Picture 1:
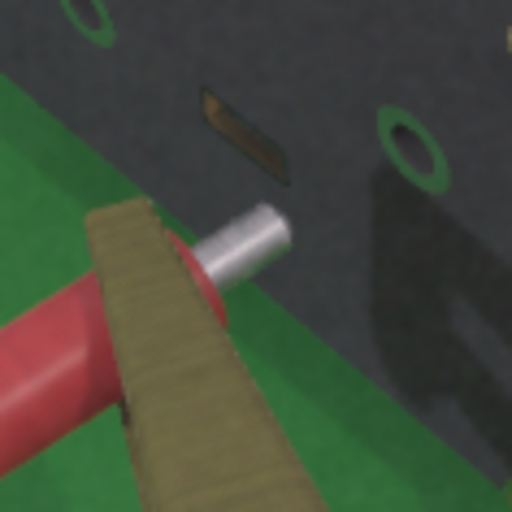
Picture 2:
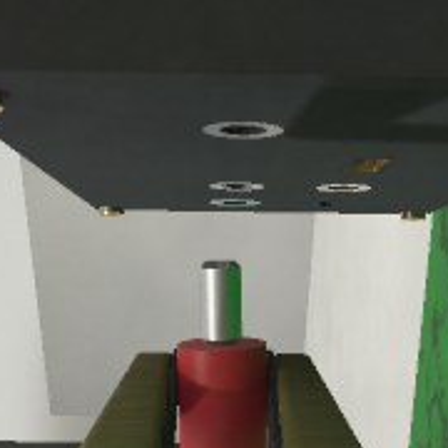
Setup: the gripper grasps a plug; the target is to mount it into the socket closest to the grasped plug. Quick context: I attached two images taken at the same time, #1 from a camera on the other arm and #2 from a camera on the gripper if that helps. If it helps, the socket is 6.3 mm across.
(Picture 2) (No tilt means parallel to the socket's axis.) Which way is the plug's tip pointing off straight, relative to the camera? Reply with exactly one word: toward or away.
toward
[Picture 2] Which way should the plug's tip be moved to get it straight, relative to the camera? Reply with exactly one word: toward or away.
away
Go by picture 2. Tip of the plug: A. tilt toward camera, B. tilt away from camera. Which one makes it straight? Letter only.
B
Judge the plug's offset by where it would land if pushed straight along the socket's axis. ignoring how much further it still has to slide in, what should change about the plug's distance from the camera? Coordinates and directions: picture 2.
make it closer
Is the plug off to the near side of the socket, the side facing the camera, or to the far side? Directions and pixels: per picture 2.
far
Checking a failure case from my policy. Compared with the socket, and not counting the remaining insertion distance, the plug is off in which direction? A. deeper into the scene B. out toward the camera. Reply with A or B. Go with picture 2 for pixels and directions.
A
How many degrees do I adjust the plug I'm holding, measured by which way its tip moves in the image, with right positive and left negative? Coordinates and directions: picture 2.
2.1°
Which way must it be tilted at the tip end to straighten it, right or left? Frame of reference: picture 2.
right
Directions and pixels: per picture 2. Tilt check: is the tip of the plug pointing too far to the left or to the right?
left
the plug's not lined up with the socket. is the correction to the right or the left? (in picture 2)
to the right
